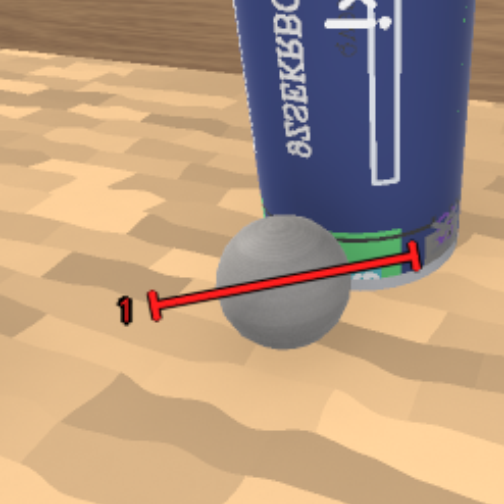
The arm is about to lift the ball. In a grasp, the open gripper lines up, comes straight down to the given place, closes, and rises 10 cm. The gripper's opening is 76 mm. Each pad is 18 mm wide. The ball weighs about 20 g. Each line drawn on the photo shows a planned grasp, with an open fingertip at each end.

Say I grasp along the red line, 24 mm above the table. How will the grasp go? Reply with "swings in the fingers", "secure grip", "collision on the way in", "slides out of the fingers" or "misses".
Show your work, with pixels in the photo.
Open fingertips: (154, 305) and (414, 255)
Way in: clear.
The fingers overlap it by 16 mm from their tips.
Width at the pads: 38 mm
Once gripped, the pads press on it about 10° from head-on.
Weight: about 20 g
Center of mass: (284, 281), 5 mm horizontally from the middle of where it's gripped
The pads can hold that.
Answer: secure grip
